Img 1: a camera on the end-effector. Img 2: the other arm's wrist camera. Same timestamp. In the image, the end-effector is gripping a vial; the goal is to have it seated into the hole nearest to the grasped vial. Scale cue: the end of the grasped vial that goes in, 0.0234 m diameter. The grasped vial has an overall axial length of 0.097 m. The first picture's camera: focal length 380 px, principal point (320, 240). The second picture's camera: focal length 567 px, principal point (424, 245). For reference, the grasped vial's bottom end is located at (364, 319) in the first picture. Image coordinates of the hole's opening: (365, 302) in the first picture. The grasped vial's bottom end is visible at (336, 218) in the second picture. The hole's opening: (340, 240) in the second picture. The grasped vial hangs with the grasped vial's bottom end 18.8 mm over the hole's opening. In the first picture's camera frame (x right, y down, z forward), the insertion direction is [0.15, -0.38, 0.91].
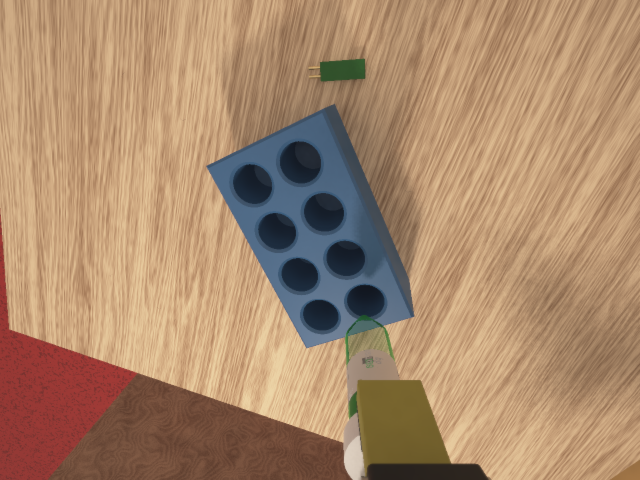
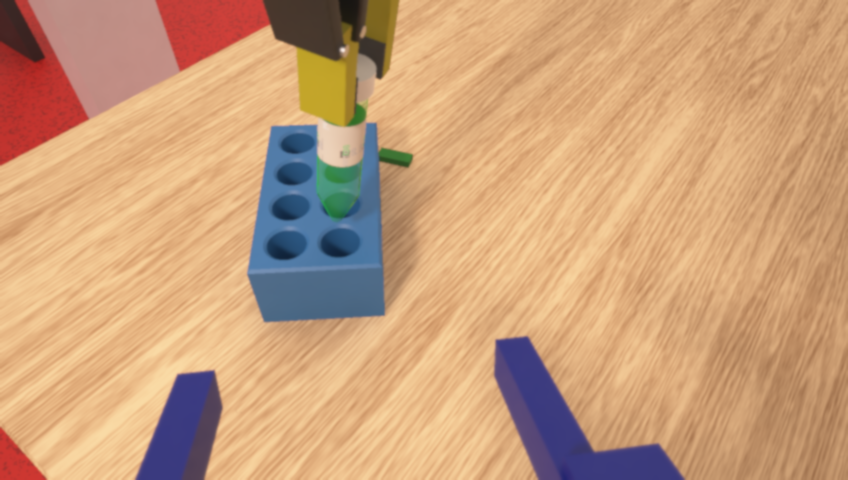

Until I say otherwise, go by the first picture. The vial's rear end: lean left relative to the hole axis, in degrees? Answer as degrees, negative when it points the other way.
-6
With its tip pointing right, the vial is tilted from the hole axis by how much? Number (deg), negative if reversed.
-6
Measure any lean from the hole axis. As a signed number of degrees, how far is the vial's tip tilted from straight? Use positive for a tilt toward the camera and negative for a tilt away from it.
-5°
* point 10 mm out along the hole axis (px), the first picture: (364, 311)
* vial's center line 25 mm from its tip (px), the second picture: (338, 186)
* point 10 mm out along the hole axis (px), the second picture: (338, 229)
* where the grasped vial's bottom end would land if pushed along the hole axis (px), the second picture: (339, 240)
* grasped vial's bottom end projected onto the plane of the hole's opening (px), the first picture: (365, 302)
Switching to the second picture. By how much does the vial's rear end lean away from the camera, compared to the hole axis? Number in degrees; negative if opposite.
1
